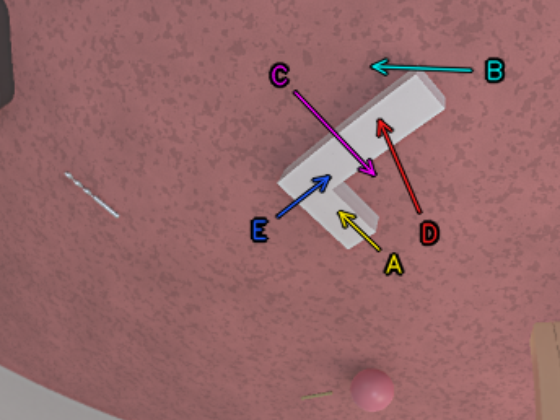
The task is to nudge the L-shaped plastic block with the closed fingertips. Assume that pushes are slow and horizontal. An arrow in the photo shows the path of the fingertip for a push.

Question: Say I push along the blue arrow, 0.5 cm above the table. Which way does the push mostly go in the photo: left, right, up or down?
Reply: right

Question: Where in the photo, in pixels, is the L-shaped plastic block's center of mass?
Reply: (352, 161)

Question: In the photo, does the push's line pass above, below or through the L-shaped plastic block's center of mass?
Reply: Through it

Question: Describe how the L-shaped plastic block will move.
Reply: It slides along with almost no turn.
